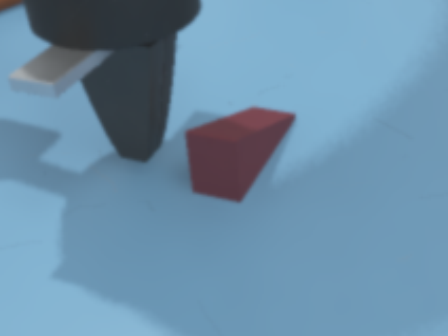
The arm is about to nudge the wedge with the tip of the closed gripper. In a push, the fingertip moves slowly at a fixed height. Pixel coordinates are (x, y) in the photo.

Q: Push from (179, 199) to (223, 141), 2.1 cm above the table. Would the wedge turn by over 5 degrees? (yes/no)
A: no
